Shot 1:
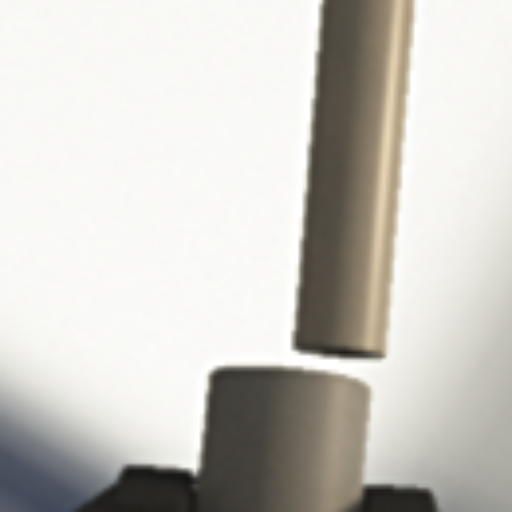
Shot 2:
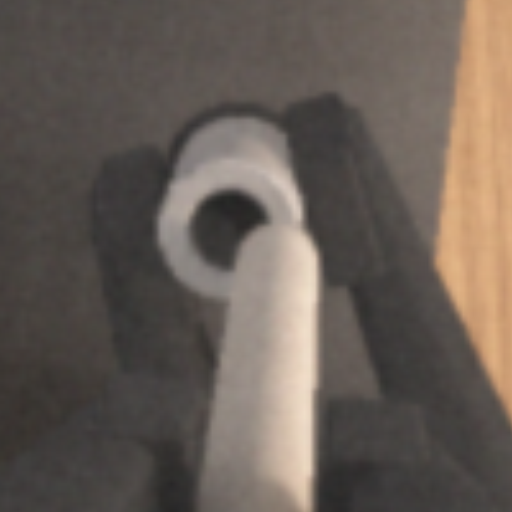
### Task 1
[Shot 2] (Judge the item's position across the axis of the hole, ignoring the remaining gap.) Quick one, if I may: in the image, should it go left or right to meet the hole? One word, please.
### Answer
left

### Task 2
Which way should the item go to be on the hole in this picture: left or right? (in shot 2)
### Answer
left

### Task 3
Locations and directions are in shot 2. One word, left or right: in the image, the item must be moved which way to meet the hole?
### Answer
left

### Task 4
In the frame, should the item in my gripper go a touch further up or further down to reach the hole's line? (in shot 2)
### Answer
up

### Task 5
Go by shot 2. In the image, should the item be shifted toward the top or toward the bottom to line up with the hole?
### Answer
Toward the top

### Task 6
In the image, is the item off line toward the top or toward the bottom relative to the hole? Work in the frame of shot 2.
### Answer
Toward the bottom

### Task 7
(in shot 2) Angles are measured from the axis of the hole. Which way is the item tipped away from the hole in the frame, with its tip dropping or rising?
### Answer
rising
